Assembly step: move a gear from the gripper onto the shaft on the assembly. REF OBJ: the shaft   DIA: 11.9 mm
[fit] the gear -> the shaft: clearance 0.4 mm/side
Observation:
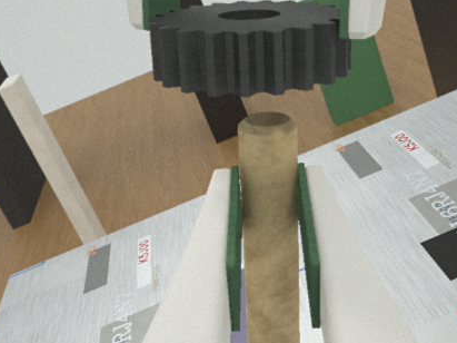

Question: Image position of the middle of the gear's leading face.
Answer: x=251, y=68

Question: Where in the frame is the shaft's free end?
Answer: x=267, y=118

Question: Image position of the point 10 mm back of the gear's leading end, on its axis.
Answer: x=249, y=20

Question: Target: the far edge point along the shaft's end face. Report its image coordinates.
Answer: x=266, y=111

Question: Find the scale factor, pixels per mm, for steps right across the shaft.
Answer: 5.0

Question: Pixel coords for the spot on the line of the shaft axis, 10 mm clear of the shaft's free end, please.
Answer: x=265, y=70

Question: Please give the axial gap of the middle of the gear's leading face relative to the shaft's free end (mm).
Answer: 8.8 mm

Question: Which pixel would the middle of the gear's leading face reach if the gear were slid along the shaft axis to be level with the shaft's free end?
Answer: x=252, y=109

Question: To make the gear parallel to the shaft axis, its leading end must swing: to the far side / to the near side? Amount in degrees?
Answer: far side, 0.1°

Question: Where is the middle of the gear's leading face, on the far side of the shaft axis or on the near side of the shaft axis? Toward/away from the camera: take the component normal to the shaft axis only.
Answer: far side

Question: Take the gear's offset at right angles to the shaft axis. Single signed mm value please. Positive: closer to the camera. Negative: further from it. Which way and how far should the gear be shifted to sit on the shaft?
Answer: 6.3

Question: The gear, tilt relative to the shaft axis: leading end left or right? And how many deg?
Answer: 0.0°
